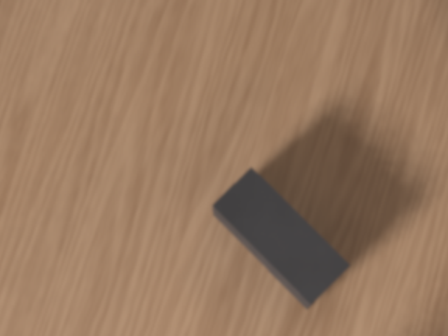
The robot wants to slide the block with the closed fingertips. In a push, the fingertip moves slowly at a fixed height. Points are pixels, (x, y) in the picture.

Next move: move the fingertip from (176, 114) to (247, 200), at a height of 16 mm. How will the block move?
It slides along with almost no turn.
